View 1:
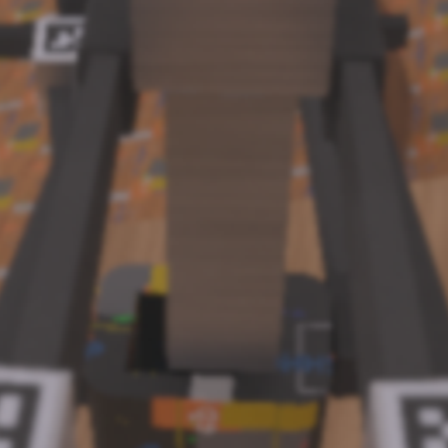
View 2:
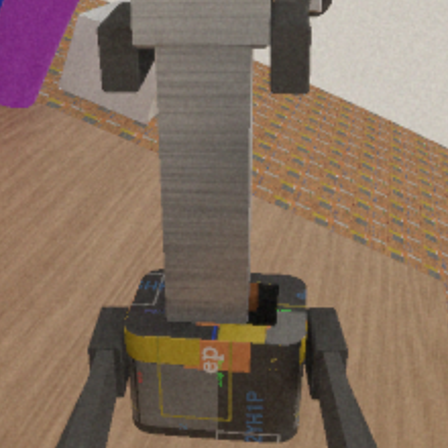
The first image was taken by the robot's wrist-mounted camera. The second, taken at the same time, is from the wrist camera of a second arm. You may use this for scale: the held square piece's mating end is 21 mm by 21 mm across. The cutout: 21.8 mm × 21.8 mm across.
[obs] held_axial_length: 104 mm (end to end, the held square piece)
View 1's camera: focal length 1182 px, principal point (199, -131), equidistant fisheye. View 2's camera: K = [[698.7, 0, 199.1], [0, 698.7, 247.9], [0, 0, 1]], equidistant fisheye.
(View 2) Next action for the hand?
Shift the held square piece 8 mm right. Then slide it straight in.
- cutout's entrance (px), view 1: (185, 333)
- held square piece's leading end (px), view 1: (223, 330)
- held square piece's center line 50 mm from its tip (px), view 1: (229, 144)
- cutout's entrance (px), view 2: (238, 302)
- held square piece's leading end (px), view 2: (210, 301)
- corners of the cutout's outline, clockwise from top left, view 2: (203, 280), (279, 284), (276, 326), (193, 321)
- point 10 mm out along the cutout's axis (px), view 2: (238, 270)
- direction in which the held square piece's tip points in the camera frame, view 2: [0.02, 0.89, 0.46]
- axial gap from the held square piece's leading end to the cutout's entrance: 0 mm
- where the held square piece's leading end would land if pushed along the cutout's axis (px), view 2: (210, 302)
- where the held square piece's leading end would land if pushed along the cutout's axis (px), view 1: (223, 331)
